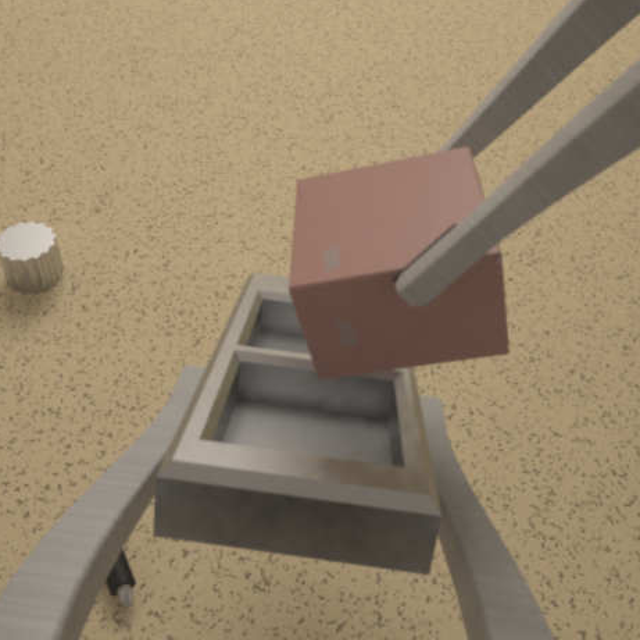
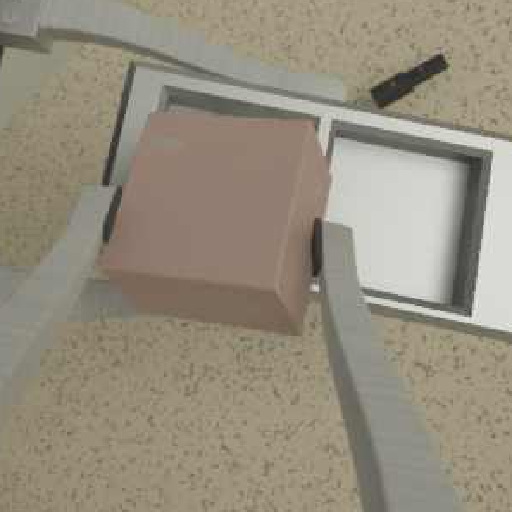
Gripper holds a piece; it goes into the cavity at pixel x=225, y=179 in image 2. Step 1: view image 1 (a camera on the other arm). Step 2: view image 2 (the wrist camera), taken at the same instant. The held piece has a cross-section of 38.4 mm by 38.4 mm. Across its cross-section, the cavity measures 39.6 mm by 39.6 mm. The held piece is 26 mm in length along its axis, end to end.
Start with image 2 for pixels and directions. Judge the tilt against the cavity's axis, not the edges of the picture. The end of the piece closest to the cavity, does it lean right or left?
It leans right.
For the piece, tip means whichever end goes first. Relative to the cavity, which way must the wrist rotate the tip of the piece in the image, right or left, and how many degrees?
Left, 17 degrees
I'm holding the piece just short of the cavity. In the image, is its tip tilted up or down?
Down
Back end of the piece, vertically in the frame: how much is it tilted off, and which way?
22°, up
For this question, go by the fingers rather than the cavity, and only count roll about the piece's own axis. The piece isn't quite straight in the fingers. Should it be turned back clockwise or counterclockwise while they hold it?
It should be turned back counterclockwise, 6 degrees.
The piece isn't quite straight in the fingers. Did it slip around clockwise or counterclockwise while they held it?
It slipped around clockwise, 6 degrees.
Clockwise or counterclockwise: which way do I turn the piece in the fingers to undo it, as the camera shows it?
counterclockwise
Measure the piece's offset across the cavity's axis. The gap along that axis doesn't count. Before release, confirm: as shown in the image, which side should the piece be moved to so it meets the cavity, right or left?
Left
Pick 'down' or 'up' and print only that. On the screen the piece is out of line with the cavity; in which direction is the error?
down
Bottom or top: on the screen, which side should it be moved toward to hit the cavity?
top
